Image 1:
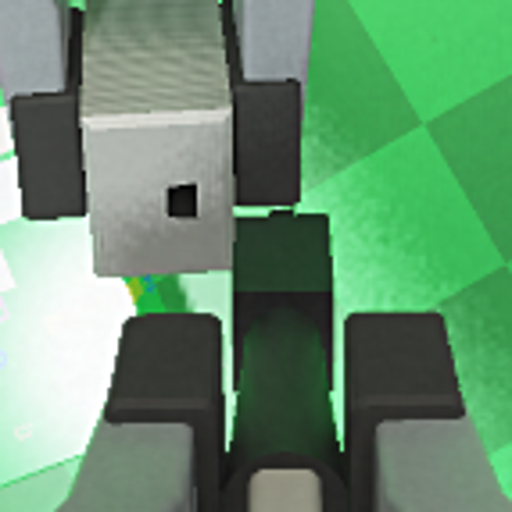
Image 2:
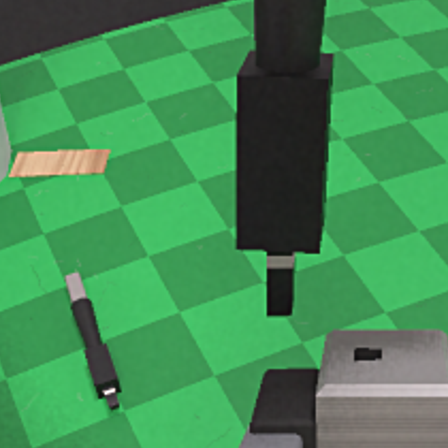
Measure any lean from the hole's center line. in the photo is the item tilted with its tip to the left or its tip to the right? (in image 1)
right
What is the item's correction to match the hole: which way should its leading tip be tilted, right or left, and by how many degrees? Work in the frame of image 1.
Left, 3.6 degrees
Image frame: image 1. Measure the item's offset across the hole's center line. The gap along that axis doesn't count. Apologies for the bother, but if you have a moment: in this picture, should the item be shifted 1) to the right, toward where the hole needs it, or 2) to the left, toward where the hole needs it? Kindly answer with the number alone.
2
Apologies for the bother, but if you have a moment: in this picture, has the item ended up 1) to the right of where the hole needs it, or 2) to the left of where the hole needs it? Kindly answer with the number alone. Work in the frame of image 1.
1
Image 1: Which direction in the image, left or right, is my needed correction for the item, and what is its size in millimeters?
Left, 9 mm
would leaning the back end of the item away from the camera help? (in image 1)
yes
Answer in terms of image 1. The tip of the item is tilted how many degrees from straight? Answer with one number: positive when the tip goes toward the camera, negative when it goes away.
-13.6°
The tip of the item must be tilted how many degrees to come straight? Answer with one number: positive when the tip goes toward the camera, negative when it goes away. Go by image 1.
+13.6°
